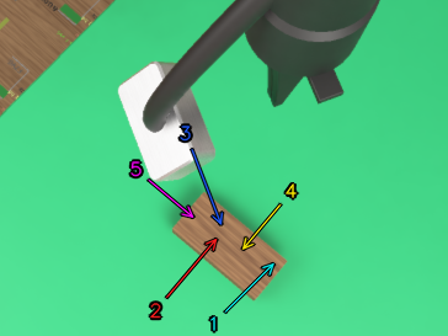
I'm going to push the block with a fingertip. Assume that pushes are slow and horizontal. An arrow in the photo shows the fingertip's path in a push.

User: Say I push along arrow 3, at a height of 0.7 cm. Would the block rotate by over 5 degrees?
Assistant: Yes.
